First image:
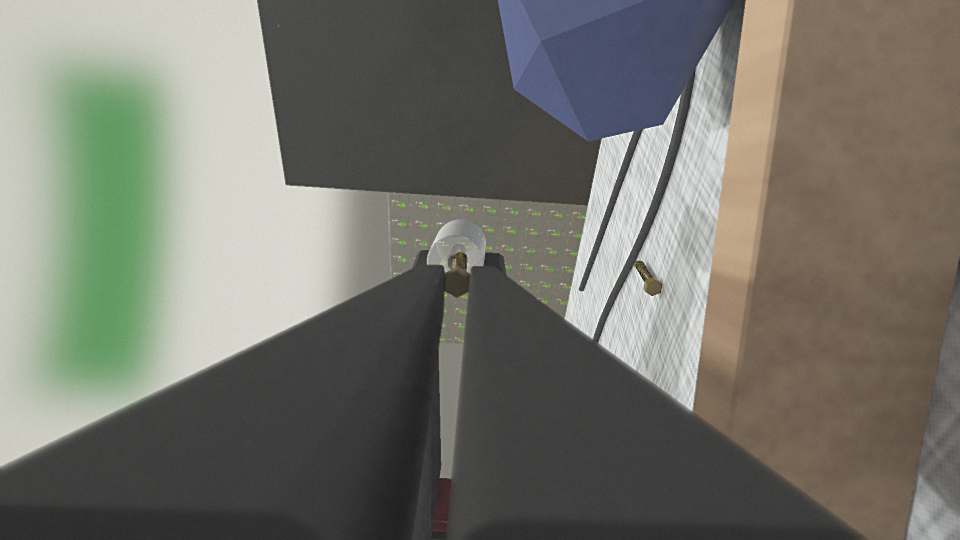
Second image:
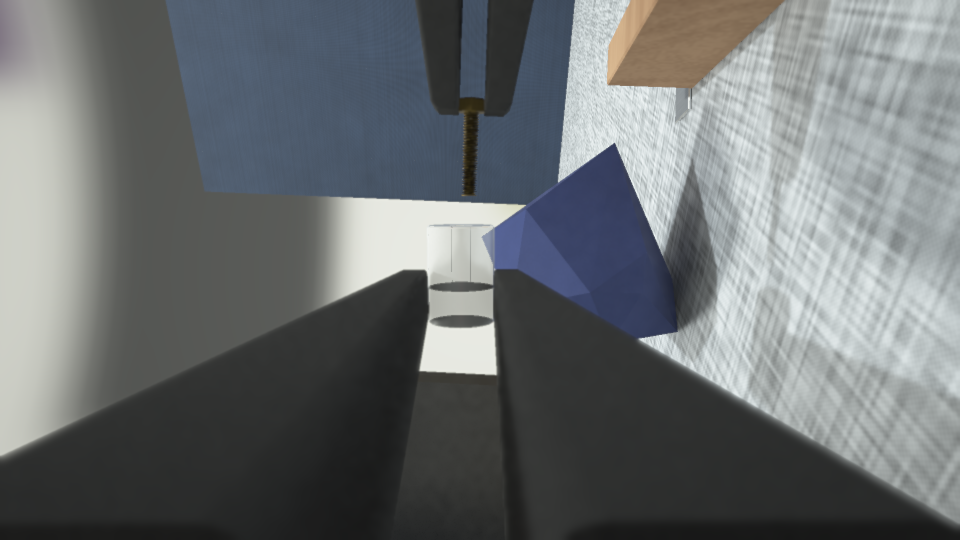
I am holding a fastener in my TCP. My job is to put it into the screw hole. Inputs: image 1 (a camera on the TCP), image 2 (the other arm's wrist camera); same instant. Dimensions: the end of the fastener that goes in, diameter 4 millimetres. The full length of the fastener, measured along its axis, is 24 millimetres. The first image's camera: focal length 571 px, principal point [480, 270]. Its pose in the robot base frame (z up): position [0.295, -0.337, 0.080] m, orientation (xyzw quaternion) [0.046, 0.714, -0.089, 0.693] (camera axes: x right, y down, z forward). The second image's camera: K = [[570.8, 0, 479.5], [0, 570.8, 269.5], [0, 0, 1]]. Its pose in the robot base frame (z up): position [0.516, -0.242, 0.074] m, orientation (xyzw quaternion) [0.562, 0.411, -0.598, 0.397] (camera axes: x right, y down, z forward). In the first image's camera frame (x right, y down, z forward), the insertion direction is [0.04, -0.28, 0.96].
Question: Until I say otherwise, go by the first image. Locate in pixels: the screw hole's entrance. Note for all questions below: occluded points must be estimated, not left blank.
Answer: [455, 263]

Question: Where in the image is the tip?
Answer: [460, 258]

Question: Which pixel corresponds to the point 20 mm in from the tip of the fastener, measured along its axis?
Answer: [457, 279]

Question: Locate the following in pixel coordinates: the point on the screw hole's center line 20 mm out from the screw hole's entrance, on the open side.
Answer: [448, 284]

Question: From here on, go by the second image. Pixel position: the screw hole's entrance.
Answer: [460, 225]

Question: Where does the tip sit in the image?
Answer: [469, 195]

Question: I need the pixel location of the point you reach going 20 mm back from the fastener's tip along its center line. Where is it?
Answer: [471, 114]

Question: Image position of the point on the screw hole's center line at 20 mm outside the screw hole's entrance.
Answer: [460, 142]

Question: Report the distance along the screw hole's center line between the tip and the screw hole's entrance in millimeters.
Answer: 7.2 mm

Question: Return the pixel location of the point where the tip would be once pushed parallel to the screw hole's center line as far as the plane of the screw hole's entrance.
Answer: [469, 224]

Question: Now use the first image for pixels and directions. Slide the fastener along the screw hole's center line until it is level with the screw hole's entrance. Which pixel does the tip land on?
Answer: [462, 252]

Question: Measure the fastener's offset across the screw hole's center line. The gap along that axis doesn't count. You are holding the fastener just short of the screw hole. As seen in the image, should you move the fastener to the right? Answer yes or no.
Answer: No

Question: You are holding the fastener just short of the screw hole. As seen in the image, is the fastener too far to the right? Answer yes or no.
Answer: Yes

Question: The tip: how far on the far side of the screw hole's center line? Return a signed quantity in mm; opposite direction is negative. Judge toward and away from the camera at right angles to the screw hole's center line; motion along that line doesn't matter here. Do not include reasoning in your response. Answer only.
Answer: -3.8

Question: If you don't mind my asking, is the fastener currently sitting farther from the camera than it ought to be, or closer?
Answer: closer

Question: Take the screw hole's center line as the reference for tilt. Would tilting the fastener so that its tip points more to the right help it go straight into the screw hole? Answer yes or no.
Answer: yes

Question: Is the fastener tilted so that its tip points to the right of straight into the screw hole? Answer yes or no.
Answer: no

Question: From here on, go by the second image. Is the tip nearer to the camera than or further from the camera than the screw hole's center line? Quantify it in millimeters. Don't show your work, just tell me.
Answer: Further, 3.4 mm
